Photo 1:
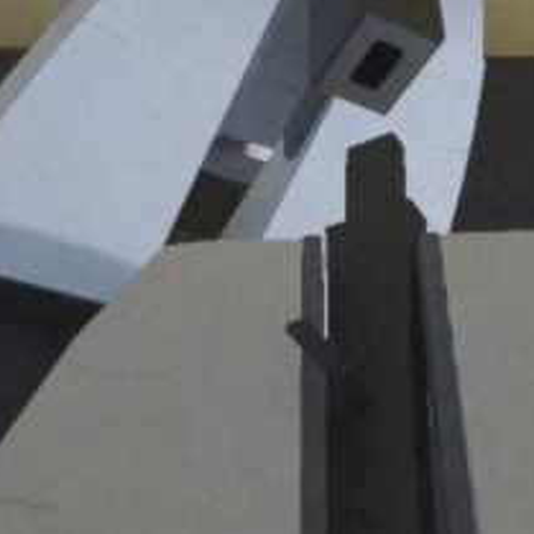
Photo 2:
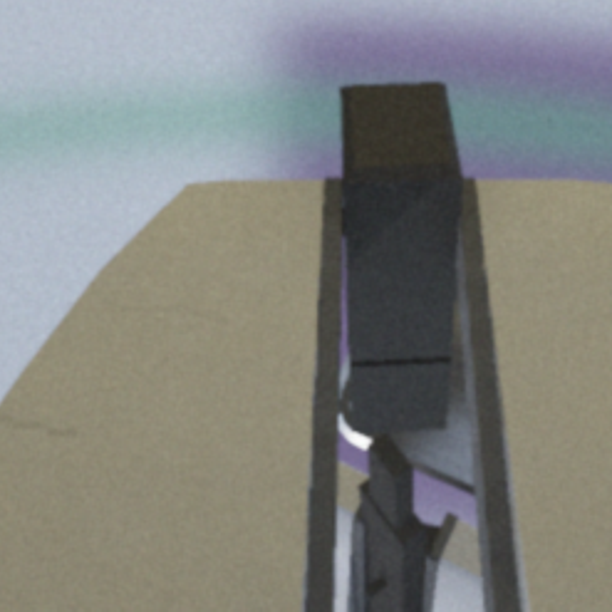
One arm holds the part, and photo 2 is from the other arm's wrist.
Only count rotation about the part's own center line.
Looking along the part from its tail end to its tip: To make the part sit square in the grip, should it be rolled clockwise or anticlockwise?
clockwise
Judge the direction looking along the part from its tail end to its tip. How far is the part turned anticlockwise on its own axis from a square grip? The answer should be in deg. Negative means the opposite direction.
+28.0
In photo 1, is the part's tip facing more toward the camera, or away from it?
away
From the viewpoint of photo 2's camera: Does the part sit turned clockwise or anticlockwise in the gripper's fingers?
clockwise
